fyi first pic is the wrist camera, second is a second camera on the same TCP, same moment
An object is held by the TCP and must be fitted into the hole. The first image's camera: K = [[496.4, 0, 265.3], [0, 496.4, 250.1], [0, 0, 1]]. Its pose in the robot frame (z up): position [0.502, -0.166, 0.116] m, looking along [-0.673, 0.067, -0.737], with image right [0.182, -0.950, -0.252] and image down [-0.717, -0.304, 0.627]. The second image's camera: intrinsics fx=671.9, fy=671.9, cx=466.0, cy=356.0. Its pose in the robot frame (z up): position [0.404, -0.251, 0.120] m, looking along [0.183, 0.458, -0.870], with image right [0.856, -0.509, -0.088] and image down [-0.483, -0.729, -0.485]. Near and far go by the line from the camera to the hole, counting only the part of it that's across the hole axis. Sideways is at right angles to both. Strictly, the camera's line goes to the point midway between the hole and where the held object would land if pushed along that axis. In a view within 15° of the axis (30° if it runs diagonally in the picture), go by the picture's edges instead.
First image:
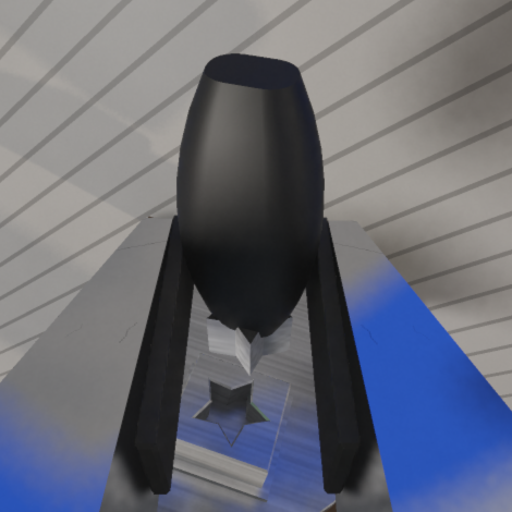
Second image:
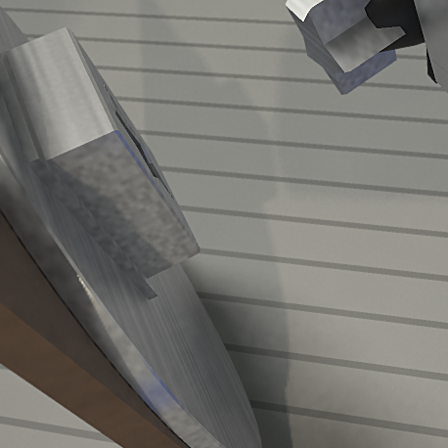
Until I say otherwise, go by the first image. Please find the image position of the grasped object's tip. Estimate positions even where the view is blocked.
(249, 341)
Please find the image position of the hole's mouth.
(231, 407)
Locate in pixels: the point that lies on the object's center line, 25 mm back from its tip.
(250, 249)
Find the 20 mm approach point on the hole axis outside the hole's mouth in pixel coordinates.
(244, 358)
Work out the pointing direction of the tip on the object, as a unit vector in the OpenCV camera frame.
[-0.03, 0.70, 0.71]
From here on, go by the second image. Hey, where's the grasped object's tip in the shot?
(317, 49)
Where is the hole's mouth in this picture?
(138, 144)
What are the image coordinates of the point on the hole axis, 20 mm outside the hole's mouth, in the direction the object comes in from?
(266, 86)
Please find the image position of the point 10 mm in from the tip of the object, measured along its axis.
(371, 13)
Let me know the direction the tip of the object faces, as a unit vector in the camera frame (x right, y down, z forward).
[-0.77, 0.61, -0.17]
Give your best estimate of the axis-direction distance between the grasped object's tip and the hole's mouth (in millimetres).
29
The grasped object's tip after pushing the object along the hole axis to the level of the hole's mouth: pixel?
(130, 132)
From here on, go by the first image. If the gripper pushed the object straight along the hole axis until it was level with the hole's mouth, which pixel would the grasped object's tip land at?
(229, 416)
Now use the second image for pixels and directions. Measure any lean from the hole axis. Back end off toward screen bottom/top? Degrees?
Toward screen top, 8°
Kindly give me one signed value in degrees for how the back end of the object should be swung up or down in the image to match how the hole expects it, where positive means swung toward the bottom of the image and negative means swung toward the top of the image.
+8°
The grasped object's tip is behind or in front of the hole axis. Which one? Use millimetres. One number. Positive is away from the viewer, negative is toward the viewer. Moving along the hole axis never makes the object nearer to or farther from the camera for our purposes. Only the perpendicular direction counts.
-1
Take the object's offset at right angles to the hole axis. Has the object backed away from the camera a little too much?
No
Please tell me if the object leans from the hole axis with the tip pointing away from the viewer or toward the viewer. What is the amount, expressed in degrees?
4 deg toward
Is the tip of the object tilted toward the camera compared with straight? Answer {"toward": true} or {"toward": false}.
{"toward": true}
